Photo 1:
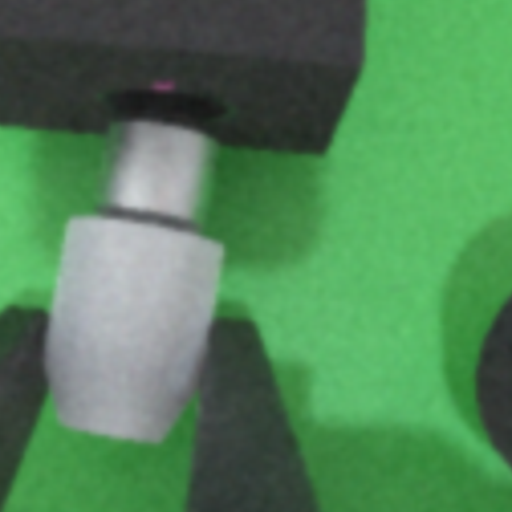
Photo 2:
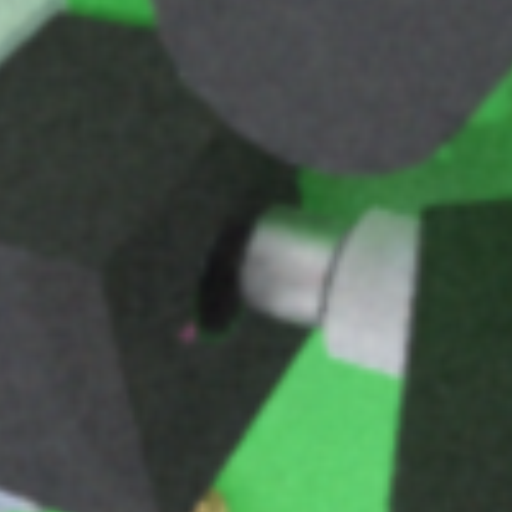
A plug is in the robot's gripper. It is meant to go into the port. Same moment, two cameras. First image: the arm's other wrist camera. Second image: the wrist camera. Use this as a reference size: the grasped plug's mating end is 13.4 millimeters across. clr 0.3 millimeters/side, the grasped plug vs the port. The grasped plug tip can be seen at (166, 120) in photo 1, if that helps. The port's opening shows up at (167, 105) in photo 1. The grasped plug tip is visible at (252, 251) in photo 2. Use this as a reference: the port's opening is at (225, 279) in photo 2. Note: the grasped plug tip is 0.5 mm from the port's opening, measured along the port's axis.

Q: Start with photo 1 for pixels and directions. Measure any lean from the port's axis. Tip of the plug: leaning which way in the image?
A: Right
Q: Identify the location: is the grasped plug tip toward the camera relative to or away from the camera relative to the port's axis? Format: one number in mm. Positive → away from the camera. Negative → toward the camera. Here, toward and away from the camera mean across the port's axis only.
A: 6.3
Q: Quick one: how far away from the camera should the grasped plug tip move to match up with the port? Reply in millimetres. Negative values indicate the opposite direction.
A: -6.3
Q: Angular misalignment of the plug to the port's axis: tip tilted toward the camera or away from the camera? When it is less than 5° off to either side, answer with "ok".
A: ok
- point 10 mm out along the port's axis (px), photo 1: (158, 190)
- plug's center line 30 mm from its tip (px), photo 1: (122, 367)
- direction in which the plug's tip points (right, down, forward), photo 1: [0.18, -0.98, 0.12]
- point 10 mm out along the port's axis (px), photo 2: (300, 298)
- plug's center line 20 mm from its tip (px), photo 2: (403, 296)
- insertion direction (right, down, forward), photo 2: [-0.92, -0.13, 0.38]
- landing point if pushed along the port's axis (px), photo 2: (249, 251)
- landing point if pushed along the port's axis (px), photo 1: (167, 117)
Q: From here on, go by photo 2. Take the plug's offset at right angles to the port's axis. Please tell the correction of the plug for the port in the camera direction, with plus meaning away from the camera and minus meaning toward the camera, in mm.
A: -4.7 mm
